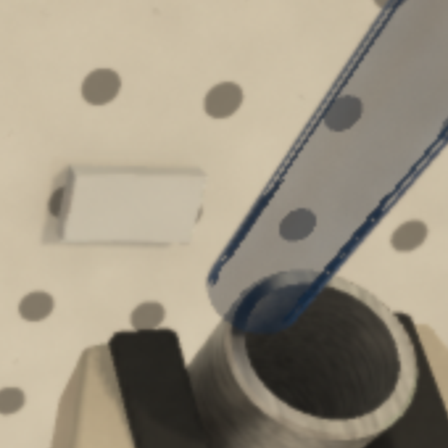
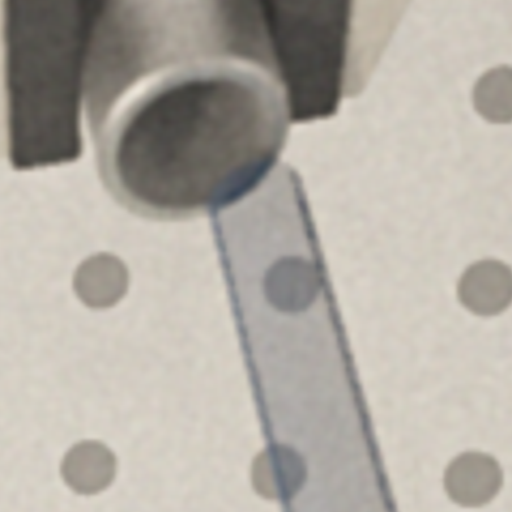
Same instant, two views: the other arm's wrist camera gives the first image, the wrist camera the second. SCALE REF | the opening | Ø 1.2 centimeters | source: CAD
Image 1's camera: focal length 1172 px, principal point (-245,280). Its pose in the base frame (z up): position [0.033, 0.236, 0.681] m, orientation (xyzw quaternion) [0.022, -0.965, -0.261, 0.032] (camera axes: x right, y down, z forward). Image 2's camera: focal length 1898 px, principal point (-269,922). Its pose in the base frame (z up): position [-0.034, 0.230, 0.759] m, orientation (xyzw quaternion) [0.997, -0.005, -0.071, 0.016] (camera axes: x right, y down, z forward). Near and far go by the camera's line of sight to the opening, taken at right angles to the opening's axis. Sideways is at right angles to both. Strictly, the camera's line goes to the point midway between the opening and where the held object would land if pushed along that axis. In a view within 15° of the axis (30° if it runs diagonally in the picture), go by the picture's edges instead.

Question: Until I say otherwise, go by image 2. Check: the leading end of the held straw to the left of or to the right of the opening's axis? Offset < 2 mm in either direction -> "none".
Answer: Right
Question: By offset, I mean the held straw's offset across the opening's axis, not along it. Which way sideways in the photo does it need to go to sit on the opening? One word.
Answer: left
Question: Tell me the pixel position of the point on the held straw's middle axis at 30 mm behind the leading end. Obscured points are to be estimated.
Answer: (330,481)
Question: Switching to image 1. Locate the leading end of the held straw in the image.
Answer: (254,291)
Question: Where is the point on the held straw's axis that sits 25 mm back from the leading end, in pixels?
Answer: (395,105)
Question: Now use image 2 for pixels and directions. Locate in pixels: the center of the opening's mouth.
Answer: (193,146)
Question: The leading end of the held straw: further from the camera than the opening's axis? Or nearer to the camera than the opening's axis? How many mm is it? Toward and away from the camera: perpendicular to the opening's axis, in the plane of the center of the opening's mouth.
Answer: Further, 5.8 mm
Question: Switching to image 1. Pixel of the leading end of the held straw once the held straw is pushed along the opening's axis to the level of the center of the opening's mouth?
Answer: (247,300)
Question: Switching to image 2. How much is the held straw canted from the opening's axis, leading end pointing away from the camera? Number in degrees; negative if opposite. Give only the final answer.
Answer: 0
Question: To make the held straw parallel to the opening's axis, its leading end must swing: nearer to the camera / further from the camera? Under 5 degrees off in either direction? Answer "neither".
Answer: neither
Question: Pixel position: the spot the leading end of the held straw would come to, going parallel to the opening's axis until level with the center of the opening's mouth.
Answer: (251,186)
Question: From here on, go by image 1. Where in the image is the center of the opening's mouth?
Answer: (321,349)
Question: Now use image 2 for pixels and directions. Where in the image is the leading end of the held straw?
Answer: (255,199)
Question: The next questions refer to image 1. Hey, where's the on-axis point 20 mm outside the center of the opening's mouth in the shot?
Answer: (444,221)
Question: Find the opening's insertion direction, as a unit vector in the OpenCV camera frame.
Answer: [0.03, 0.47, 0.88]
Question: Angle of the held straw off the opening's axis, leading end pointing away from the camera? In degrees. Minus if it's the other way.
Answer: 0
